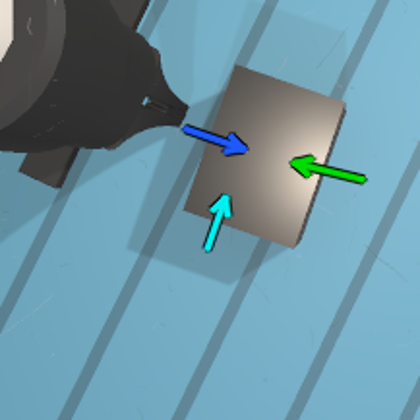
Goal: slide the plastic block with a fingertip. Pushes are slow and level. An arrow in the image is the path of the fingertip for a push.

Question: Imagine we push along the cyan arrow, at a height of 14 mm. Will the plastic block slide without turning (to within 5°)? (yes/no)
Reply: no

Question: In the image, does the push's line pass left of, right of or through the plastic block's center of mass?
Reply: Left of it

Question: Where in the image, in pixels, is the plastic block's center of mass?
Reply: (270, 157)

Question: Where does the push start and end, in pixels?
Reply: From (207, 248) to (225, 197)
